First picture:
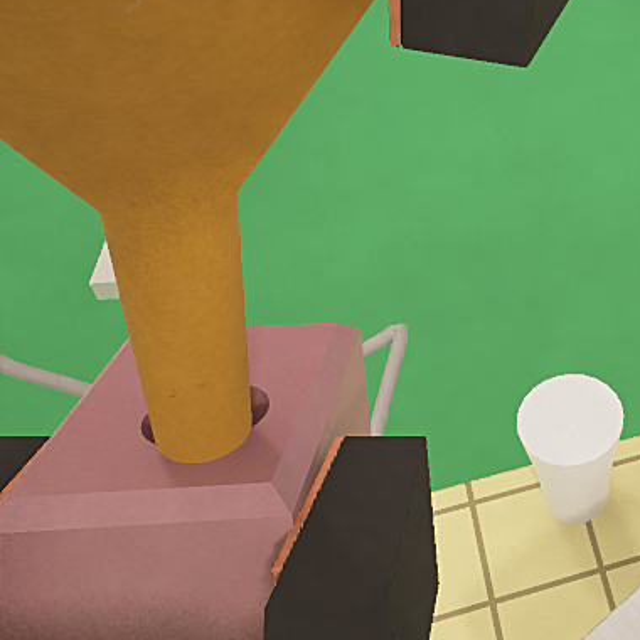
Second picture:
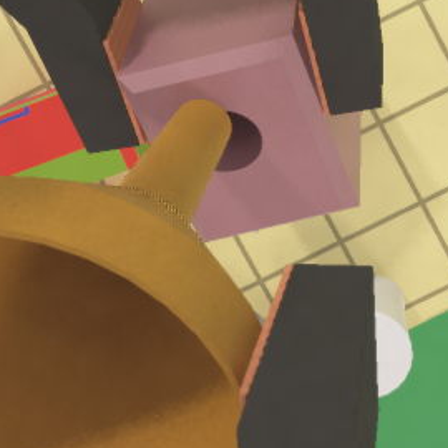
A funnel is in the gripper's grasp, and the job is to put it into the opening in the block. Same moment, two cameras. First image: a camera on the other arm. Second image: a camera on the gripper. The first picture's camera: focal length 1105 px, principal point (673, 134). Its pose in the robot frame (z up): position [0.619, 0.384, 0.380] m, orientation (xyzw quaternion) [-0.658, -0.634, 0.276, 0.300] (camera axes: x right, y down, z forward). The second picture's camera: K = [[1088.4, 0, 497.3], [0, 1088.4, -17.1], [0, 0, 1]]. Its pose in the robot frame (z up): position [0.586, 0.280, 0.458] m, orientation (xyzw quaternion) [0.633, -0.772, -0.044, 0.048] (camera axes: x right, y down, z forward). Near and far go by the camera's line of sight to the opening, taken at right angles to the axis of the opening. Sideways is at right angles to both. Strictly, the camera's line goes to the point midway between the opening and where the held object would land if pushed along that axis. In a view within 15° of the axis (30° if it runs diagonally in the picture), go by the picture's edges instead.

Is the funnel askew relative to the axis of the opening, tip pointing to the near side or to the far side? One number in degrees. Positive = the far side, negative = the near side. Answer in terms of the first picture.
+13.2

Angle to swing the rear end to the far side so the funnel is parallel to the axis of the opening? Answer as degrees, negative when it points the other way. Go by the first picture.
+13.2

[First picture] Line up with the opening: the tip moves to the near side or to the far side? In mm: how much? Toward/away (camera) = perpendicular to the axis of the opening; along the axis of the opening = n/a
far side, 5.5 mm

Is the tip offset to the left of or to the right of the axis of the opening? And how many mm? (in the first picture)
left, 0.5 mm
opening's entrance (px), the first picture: (206, 413)
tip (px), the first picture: (204, 429)
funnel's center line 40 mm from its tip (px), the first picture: (157, 114)
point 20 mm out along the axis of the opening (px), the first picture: (182, 255)
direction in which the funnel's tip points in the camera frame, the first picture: [-0.10, 0.87, 0.49]
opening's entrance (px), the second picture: (222, 141)
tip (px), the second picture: (203, 125)
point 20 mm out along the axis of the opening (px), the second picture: (208, 220)
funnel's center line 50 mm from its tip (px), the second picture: (93, 304)
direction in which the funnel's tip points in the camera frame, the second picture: [0.03, -0.35, 0.94]
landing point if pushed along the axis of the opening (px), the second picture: (203, 120)
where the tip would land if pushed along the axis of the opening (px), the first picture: (205, 439)

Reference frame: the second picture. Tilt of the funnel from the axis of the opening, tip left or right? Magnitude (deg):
right, 10.1 degrees
